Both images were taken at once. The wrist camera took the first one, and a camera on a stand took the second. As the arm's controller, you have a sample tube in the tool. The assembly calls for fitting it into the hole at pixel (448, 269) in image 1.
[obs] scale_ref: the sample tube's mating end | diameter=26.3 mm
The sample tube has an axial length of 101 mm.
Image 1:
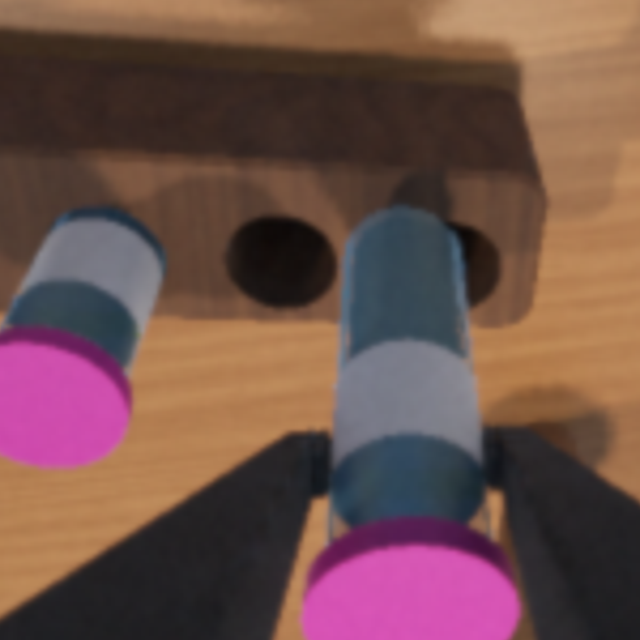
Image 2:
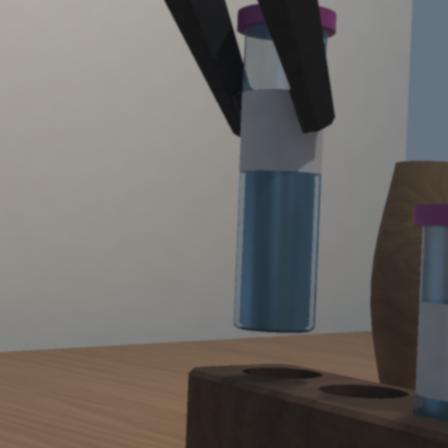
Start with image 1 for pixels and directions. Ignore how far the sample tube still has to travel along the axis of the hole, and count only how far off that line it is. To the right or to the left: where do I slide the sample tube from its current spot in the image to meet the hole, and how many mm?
To the right, 10.5 mm
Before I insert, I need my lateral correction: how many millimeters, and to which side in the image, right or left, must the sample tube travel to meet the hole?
10.5 mm, right
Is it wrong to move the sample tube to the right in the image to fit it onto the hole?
No
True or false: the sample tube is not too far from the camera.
True
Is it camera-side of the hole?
Yes.
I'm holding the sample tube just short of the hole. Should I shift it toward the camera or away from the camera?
I should shift it away from the camera.
